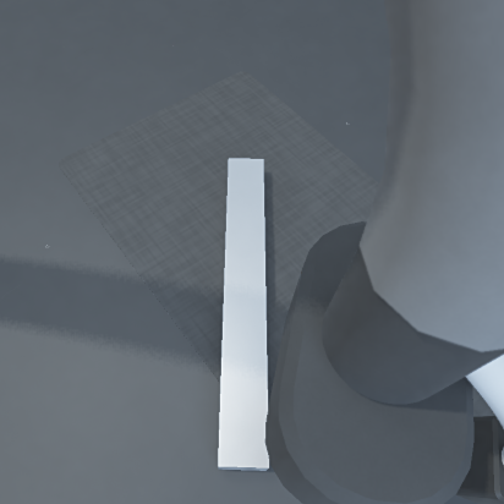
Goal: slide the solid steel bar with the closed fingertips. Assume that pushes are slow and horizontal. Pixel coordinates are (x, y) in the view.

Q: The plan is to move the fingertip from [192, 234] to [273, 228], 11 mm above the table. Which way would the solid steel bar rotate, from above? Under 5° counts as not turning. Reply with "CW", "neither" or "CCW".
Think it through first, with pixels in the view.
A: In the view, it goes mostly right.
The center of mass is at [244, 290].
The push's line passes above the center of mass.
Pushing right, above the center of mass, turns it clockwise.
Answer: CW
